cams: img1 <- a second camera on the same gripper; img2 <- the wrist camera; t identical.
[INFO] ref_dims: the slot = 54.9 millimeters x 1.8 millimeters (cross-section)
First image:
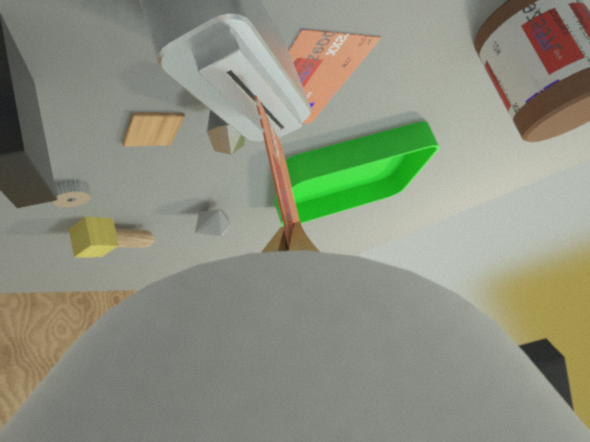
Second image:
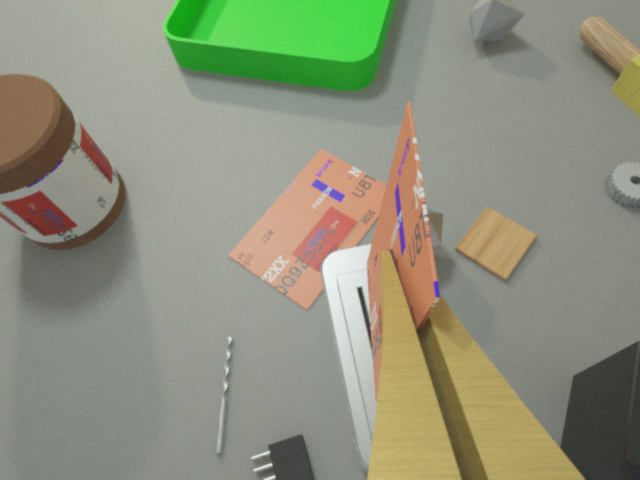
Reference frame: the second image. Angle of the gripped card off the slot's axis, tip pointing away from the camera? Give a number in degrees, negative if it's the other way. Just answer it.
-5.0

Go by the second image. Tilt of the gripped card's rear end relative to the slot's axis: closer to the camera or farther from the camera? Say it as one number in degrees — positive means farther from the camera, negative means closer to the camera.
5.0

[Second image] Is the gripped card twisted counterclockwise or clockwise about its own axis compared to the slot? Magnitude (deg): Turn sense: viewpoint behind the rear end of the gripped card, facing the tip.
Clockwise, 9.9°

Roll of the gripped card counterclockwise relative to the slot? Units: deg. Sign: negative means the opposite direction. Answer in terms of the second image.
-9.9

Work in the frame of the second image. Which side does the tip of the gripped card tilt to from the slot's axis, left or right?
Left

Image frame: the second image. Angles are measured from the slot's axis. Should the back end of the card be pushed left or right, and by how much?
Left, 5.9°

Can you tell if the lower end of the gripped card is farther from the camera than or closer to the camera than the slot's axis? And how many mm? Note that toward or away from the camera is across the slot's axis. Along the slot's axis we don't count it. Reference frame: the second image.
Farther, 9 mm
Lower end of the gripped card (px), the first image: (269, 122)
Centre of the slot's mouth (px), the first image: (259, 104)
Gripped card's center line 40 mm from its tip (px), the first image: (290, 214)
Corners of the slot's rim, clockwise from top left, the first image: (226, 73), (231, 71), (283, 127), (280, 129)
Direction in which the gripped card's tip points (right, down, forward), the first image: [-0.22, -0.96, 0.19]
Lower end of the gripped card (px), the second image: (371, 327)
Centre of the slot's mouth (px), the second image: (375, 354)
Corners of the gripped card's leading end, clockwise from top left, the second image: (366, 267), (368, 267), (377, 397), (375, 397)
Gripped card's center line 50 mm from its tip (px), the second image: (394, 263)
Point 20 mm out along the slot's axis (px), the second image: (376, 339)
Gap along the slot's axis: 5 mm
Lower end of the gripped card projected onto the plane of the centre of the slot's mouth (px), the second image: (371, 331)
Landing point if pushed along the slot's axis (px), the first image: (266, 113)

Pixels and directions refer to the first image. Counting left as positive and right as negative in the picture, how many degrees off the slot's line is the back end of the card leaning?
6.3°

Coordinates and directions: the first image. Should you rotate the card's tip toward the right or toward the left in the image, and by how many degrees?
Toward the left, 6.3°
